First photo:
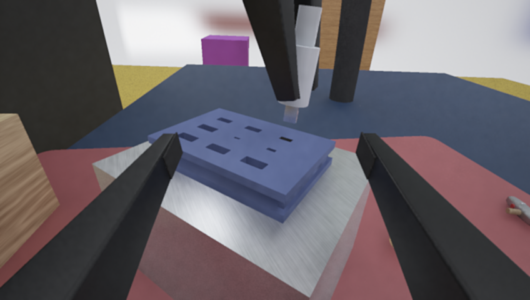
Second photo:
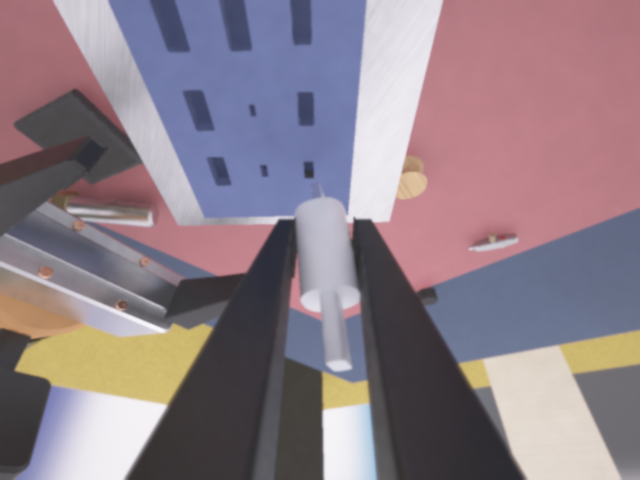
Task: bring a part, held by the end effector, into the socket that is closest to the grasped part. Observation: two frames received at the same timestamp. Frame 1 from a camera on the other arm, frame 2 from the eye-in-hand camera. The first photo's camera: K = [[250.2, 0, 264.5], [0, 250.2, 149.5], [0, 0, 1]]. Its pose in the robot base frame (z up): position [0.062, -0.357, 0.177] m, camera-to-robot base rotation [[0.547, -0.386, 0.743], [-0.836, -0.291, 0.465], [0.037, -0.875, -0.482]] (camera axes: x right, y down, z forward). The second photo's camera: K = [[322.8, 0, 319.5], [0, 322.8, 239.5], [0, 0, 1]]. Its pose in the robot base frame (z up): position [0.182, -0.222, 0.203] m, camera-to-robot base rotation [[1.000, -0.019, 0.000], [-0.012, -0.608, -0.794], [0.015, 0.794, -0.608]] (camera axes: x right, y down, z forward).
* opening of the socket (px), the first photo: (285, 139)
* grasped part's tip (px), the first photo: (289, 121)
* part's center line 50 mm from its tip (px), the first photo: (307, 23)
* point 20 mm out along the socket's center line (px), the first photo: (288, 105)
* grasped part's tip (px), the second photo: (317, 189)
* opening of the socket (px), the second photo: (308, 170)
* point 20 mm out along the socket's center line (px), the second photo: (308, 211)
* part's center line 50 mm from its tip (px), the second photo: (335, 336)
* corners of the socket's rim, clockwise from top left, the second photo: (303, 161), (313, 161), (314, 178), (304, 178)
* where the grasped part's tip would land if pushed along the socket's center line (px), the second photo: (317, 169)
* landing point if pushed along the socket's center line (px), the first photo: (288, 137)
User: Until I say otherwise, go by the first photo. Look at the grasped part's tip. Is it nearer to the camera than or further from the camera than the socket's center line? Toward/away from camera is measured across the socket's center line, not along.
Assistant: further
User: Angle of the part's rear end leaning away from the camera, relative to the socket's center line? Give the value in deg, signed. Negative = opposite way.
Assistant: 3
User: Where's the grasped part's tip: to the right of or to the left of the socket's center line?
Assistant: right
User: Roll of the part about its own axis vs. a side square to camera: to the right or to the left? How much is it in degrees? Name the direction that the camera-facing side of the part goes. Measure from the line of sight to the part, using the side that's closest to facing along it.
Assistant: Hard to tell from this view: probably between 23 degrees left and 14 degrees right. A closer look or another angle would help.
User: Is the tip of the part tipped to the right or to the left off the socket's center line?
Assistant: left
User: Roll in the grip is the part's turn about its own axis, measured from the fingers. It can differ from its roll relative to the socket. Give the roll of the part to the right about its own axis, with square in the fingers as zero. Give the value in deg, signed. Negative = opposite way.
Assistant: 14
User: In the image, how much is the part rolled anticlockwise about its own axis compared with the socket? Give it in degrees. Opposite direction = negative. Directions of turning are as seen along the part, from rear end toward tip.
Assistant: 15
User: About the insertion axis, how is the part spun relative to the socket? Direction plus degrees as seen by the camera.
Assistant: CCW 15°
